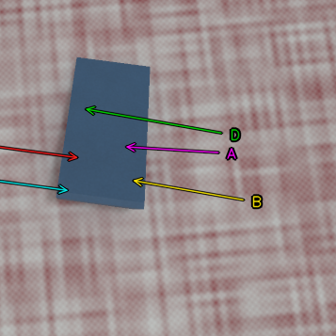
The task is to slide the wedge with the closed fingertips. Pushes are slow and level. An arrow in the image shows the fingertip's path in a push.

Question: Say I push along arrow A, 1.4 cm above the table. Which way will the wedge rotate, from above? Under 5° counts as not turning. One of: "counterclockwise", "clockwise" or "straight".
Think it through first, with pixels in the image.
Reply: The push goes from (218, 152) to (127, 146).
In the image, it goes mostly left.
The center of mass is at (103, 148).
The push's line passes through the center of mass.
Pushing left, through the center of mass, slides it with almost no turn.
Answer: straight
